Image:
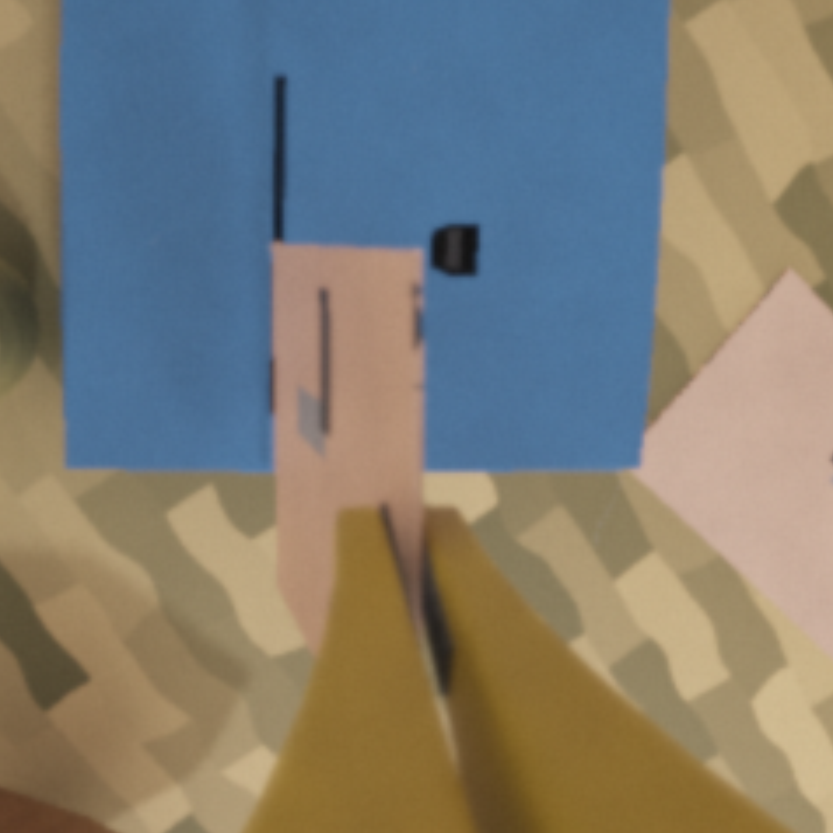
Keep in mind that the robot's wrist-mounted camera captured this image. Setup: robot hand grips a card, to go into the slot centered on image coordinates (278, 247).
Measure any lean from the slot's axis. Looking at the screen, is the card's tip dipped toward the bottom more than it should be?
Yes
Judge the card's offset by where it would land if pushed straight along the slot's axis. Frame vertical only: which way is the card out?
Toward the bottom
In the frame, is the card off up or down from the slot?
down
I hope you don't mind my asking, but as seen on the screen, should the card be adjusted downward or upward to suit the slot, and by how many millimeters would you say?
Upward, 25.0 mm
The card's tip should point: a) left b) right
b
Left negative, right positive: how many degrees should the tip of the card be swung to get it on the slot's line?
6.2°
